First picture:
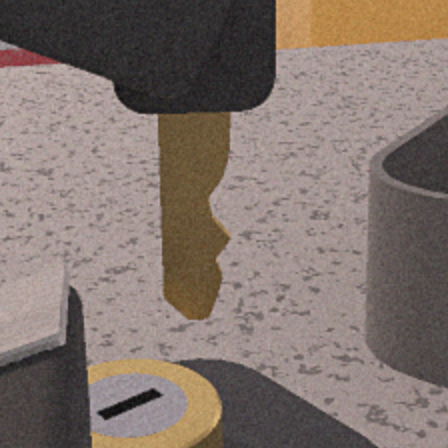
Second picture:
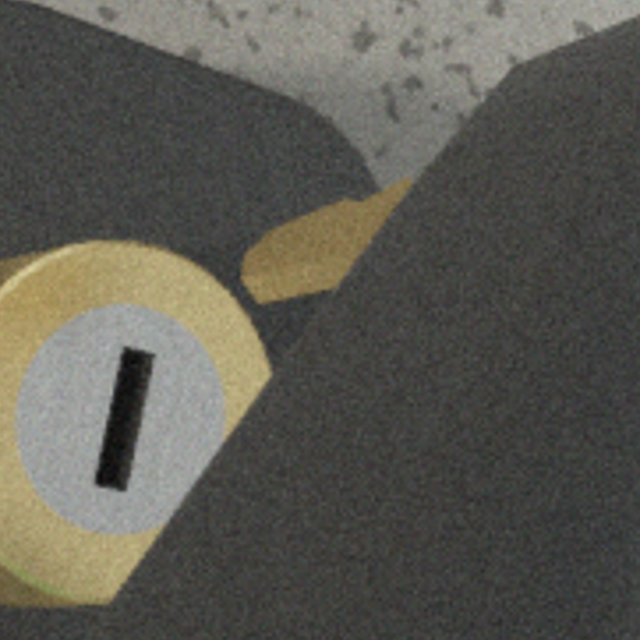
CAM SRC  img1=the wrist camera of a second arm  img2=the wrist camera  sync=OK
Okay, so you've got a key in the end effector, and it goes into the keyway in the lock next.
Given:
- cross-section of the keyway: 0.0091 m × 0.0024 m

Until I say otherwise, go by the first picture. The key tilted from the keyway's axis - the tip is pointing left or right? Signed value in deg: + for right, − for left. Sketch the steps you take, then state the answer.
Tip at [198, 315]
20 mm back along its center line: [195, 168]
If it were straight, that would be at [192, 169]
The difference has a component of 3.0 px right
At about 8.29 px/mm, that's 3.0 / 8.29 = 0.4 mm
Its tail end leans asin(0.4 / 20) = 1° that way, so its tip points left
Answer: -1
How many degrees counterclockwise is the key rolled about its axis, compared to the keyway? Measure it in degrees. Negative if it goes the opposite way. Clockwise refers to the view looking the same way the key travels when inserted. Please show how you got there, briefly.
Across its tip, its midline runs from [188, 316] to [208, 315]
Matched to the keyway, that would run from [190, 318] to [206, 313]
So it's rolled about 37° clockwise
Answer: -37
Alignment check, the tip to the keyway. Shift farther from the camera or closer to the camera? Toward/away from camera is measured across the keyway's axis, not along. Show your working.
The first picture: tip at [198, 315], keyway at [130, 404]
The second picture: tip at [266, 255], keyway at [124, 418]
Let g be the gap along the axis, d the offset away from the first picture's camera, and s the offset to the right in the first picture
s ≈ 9.3 mm
In the first picture it looks 10.4 mm out along the axis: 0.84 g + 0.54 d - 0.02 s = 10.4
In the second picture it looks 9.1 mm out along the axis: 0.52 g - 0.52 d + 0.68 s = 9.1
Solving: g = 9.8 mm, d = 4.4 mm
Answer: closer
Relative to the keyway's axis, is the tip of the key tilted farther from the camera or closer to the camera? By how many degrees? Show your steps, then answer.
If it were straight, the key would be seen about 62° from end-on
It's seen about 63° from end-on
Its tail end leans 63 - 62 = 1° farther from the camera, so its tip points closer to the camera
Answer: closer, 1°
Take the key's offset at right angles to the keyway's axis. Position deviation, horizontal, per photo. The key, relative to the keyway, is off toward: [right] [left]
Right
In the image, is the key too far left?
No
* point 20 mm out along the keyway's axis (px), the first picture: [120, 262]
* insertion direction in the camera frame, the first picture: [0.07, 0.93, 0.35]
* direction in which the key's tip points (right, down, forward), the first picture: [0.05, 0.94, 0.33]
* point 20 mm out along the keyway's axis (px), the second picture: [314, 395]
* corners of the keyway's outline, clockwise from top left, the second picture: [122, 345], [155, 353], [126, 492], [92, 485]
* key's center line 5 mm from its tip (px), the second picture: [314, 244]
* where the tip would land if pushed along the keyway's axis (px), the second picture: [178, 271]
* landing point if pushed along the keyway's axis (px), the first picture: [200, 382]
